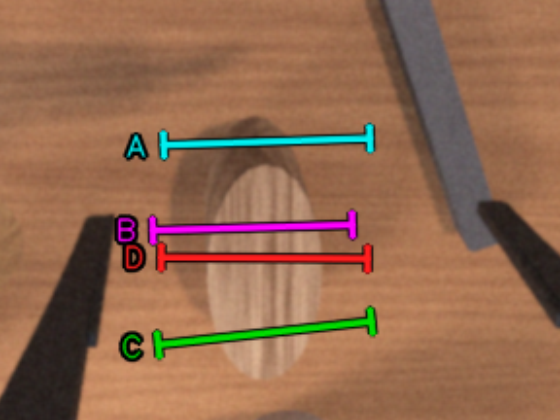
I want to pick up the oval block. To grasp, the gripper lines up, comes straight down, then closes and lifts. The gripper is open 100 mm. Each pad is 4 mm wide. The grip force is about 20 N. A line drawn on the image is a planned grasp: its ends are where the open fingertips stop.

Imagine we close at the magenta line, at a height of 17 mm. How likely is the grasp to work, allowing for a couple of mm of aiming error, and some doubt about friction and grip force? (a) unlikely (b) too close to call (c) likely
c
